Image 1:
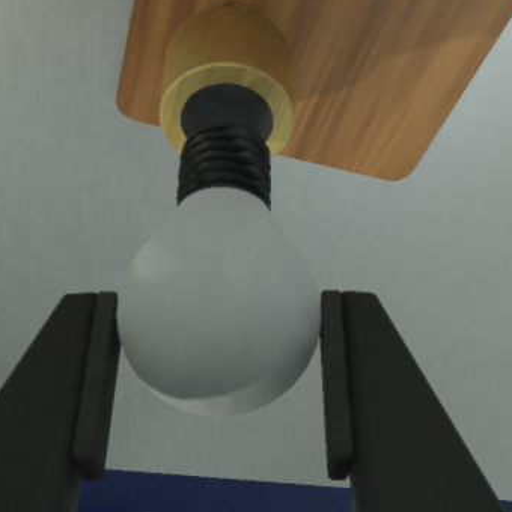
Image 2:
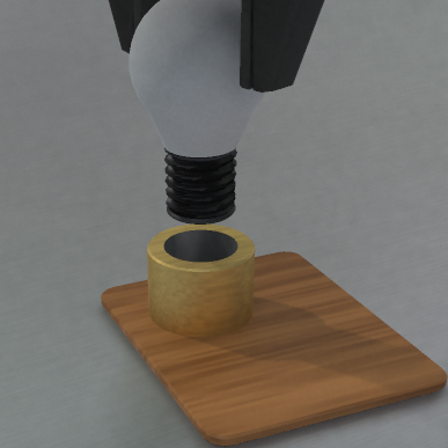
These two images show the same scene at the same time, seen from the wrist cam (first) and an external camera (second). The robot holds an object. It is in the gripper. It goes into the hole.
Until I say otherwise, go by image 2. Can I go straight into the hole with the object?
Yes. It's lined up and straight, so push it straight in.

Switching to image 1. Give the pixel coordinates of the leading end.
(225, 155)

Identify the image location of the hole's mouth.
(226, 122)

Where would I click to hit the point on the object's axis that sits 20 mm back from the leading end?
(222, 255)

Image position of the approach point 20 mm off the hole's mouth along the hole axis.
(223, 213)

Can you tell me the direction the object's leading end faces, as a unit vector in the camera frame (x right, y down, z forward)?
[0.00, -0.82, 0.57]

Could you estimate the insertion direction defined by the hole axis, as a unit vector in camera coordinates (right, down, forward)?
[0.00, -0.82, 0.58]

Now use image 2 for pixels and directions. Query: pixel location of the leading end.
(200, 210)

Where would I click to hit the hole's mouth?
(200, 245)

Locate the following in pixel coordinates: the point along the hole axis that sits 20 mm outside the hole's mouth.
(201, 151)

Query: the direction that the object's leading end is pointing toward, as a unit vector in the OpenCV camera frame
[0.06, 0.88, 0.47]

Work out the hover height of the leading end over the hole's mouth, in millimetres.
8

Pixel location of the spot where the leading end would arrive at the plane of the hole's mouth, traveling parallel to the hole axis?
(200, 245)

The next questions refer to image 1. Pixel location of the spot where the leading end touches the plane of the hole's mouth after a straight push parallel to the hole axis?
(226, 122)

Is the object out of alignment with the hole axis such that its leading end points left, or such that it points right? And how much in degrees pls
0°
